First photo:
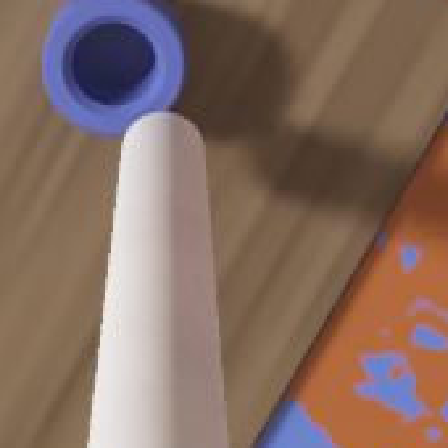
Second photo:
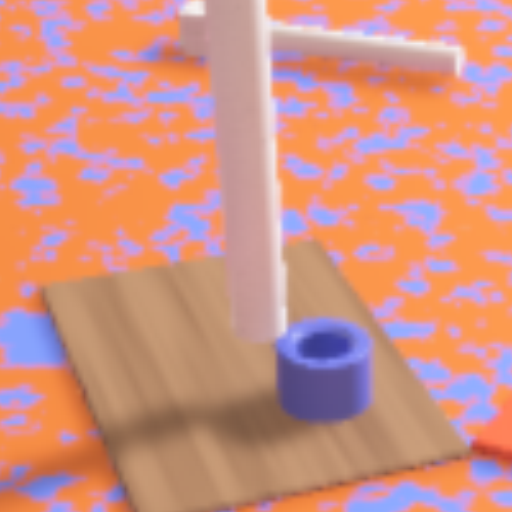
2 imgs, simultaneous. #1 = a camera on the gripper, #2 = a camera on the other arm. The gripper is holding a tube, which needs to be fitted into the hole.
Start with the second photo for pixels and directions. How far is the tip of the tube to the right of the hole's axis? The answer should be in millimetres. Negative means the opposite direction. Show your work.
Tip at (259, 328), hole at (322, 341)
Gap along the axis ≈ 1.4 mm
Pushed straight in, it lands at (259, 335)
Its miss has a component of 62.5 px to the left
Scale that way ≈ 5.63 px/mm
Offset = 62.5 / 5.63 = 11.1 mm
Answer: -11.1
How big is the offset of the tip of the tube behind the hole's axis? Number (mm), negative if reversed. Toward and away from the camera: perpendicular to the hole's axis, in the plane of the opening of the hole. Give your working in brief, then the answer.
Tip at (259, 328), hole at (322, 341)
Gap along the axis ≈ 1.4 mm
Pushed straight in, it lands at (259, 335)
Its miss has a component of 9.0 px away from the viewer
Scale that way ≈ 2.9 px/mm
Offset = 9.0 / 2.9 = 3.1 mm
Answer: 3.1
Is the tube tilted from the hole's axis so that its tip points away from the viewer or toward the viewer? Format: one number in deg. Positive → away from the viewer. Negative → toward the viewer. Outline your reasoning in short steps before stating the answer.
If it were straight, the tube would be seen about 60° from end-on
It's seen about 60° from end-on
Its back end leans 60 - 60 = 0°
Answer: 0
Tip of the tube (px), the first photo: (163, 152)
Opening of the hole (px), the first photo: (114, 66)
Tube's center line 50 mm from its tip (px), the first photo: (160, 291)
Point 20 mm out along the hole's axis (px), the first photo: (108, 103)
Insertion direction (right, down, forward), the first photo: [0.01, -0.20, 0.98]
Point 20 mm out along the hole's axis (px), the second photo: (318, 238)
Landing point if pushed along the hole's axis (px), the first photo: (163, 149)
